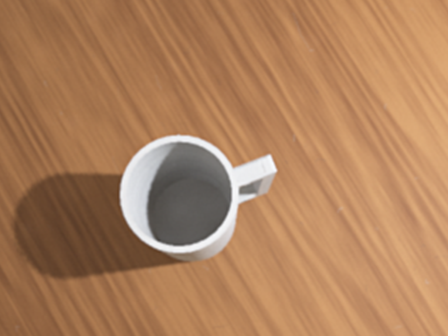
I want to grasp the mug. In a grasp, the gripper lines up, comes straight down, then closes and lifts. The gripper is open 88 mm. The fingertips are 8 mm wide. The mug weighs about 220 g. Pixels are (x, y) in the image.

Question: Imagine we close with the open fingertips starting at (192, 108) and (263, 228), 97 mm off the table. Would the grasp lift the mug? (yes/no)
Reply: no
